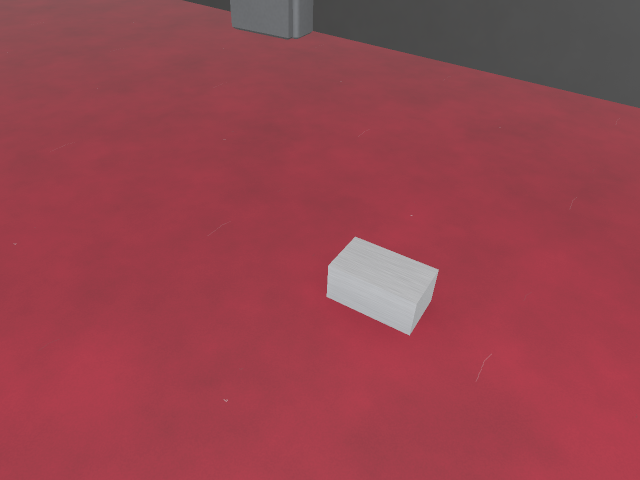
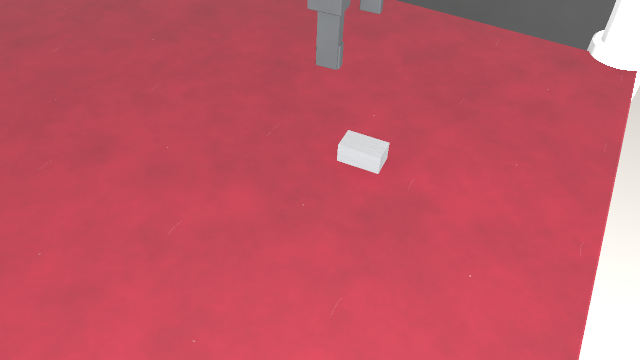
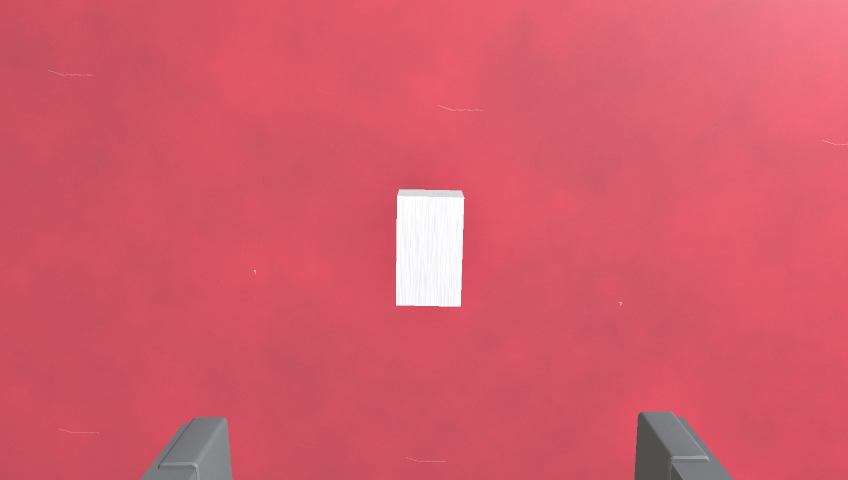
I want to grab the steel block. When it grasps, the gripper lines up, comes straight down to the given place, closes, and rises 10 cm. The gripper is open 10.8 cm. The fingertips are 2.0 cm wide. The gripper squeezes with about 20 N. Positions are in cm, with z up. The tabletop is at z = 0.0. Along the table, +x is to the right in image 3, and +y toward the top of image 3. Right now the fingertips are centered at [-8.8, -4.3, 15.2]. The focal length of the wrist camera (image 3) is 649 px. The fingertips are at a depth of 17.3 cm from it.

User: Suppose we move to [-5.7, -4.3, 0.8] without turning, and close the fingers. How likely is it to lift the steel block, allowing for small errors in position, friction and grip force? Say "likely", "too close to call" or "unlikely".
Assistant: unlikely
